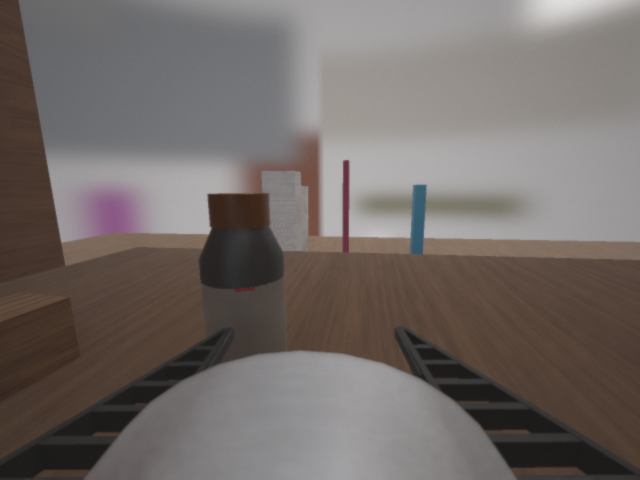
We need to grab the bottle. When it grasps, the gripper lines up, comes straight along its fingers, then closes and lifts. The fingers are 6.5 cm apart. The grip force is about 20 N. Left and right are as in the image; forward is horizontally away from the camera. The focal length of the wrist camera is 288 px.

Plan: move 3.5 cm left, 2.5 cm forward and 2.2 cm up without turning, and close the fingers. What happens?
It's held firmly, and lifts cleanly.

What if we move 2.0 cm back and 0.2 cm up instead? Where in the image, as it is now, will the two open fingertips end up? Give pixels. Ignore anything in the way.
[216, 356] and [410, 355]
